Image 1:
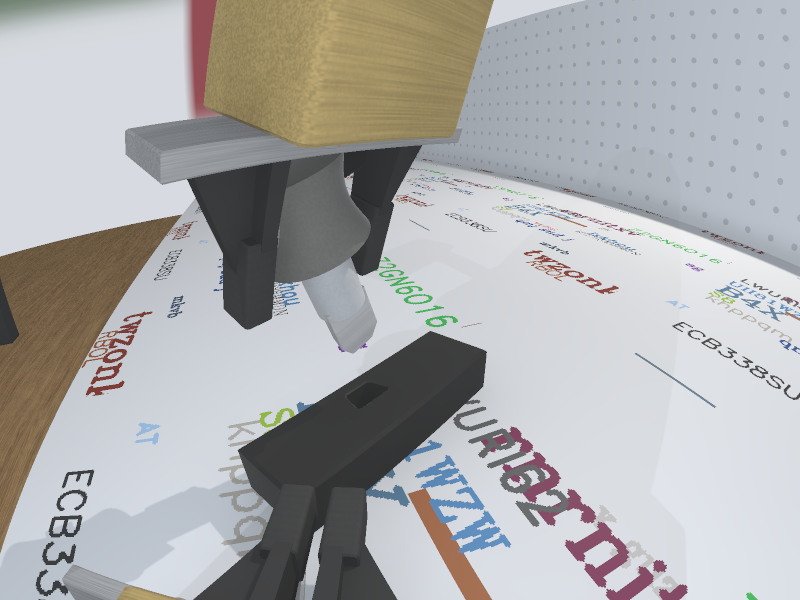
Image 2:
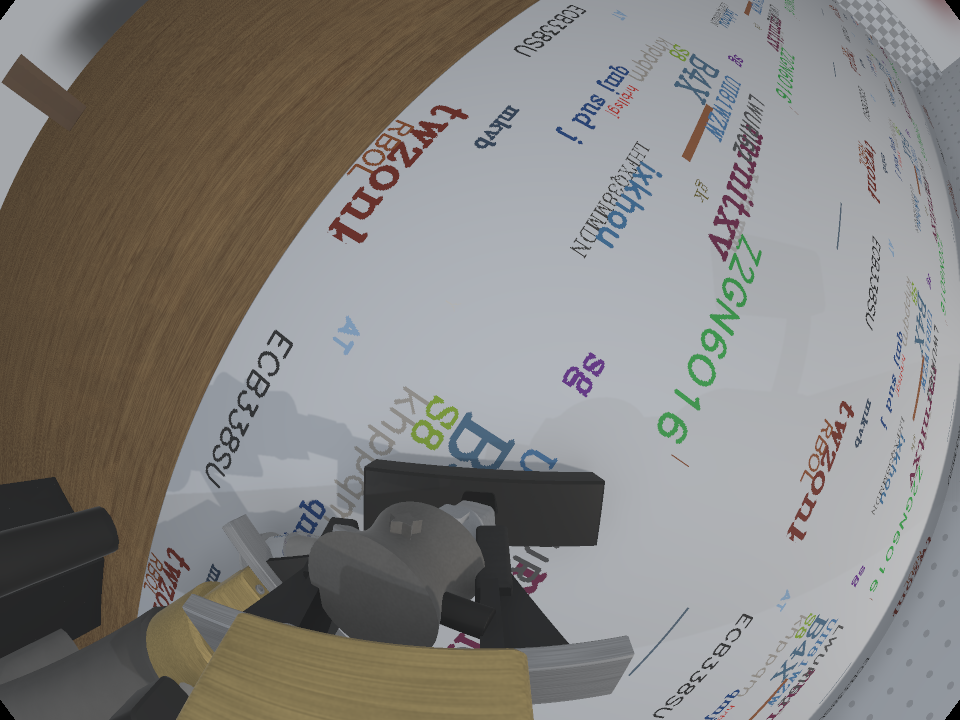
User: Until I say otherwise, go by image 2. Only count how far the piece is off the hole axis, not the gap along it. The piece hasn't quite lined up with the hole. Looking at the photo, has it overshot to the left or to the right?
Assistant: It has overshot to the right.

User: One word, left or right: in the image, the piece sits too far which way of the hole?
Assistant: right

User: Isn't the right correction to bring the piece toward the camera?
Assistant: No

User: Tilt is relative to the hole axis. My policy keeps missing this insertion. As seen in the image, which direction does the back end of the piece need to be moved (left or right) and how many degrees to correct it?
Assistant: Right, 21 degrees

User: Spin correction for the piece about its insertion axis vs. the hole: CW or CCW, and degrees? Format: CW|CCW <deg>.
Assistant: CCW 6

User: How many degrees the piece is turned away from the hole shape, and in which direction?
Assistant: 6° clockwise

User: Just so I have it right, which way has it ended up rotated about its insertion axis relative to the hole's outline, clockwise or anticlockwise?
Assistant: Clockwise
